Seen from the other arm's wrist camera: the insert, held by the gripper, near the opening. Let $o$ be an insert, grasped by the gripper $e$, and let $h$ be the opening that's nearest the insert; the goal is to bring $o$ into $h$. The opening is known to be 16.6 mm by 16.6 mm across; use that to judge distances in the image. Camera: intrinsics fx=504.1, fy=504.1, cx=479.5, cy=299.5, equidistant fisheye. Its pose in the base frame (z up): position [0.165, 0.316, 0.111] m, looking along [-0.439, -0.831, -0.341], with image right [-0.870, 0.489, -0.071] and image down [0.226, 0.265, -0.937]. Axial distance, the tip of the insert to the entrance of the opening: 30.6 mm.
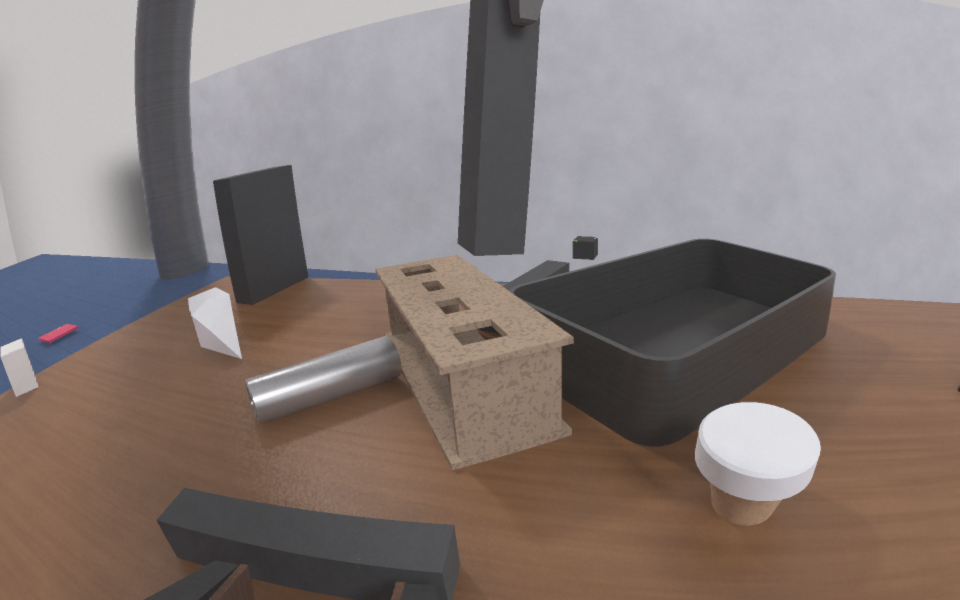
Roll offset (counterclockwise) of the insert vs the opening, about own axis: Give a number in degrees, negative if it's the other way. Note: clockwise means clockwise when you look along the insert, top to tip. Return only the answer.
0.0
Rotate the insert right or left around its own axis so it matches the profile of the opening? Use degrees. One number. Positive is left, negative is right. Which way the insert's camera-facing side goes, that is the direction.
0.0
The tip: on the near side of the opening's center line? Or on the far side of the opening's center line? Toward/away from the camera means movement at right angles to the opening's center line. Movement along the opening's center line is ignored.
Near side
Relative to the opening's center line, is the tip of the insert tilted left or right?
Left
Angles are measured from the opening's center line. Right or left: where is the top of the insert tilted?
right
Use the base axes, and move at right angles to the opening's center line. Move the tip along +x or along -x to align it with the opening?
+x
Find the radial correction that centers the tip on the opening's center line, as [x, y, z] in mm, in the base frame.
[3.0, -7.5, 0.0]
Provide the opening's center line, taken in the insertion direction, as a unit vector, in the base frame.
[0.00, 0.00, -1.00]
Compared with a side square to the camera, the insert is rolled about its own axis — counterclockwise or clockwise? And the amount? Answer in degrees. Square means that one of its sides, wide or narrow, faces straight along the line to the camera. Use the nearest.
Counterclockwise, 22.2 deg
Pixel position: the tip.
(489, 248)
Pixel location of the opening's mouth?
(477, 331)
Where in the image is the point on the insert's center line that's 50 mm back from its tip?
(499, 90)
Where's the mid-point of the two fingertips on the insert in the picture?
(505, 31)
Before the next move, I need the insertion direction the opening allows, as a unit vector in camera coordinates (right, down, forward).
[0.07, 0.94, 0.34]
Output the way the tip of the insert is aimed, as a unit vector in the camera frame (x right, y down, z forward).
[-0.05, 0.94, 0.33]
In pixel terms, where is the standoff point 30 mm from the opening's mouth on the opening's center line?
(470, 247)
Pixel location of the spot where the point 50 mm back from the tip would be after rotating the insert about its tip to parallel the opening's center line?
(478, 90)
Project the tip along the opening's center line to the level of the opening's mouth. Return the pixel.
(495, 336)
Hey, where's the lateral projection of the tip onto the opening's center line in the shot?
(470, 246)
